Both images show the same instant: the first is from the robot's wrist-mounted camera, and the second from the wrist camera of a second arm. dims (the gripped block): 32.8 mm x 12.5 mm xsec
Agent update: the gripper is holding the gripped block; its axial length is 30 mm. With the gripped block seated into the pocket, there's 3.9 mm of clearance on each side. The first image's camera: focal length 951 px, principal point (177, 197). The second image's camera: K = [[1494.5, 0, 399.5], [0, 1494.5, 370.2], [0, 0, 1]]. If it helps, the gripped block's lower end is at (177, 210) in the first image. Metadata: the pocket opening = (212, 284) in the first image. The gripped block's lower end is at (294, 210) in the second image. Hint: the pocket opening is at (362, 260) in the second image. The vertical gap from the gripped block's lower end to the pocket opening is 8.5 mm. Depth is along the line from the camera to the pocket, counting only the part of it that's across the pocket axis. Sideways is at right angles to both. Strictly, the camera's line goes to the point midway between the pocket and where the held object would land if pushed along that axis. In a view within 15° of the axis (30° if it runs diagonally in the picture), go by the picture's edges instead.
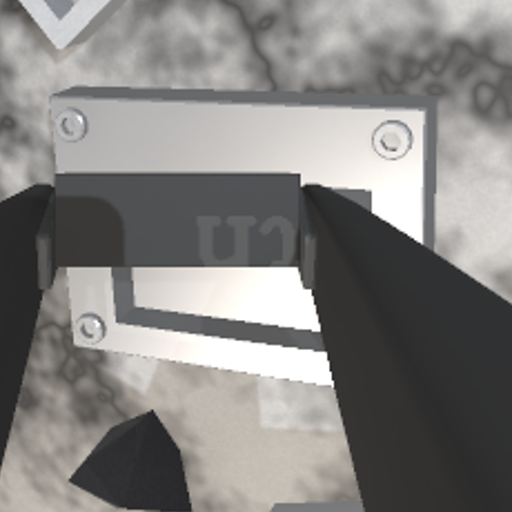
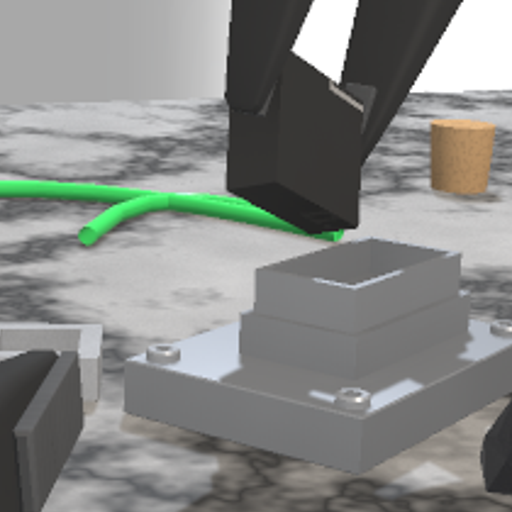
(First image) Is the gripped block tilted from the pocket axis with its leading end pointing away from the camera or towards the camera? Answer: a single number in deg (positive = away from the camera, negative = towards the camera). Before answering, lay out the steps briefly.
Leading end at (177, 210)
20 mm back along its center line: (177, 216)
If it were straight, that would be at (120, 251)
The difference has a component of 56.3 px towards the camera
At about 5.79 px/mm, that's 56.3 / 5.79 = 9.7 mm
Its tail end leans asin(9.7 / 20) = 29° that way, so its leading end points away from the camera
Answer: 29
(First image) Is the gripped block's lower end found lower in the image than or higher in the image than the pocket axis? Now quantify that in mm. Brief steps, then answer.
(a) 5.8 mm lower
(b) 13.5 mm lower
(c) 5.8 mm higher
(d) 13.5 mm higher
Leading end at (177, 210), pocket at (212, 284)
Gap along the axis ≈ 8.5 mm
Pushed straight in, it lands at (198, 195)
Its miss has a component of 77.6 px up in the image
Scale that way ≈ 5.75 px/mm
Offset = 77.6 / 5.75 = 13.5 mm
Answer: d
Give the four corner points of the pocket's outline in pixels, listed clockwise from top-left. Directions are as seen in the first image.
(107, 221), (323, 241), (325, 352), (115, 323)
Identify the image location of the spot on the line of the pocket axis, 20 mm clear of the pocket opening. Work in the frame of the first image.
(164, 331)
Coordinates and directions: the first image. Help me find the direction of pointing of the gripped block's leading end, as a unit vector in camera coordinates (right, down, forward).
[0.00, -0.03, 1.00]
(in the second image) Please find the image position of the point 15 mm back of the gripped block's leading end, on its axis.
(297, 143)
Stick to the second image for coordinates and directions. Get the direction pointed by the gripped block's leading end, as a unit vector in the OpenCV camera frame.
[-0.03, 0.98, -0.21]
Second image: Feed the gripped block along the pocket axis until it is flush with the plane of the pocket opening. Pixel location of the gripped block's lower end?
(292, 249)
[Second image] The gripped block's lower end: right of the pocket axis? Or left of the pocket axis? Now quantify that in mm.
14.9 mm left
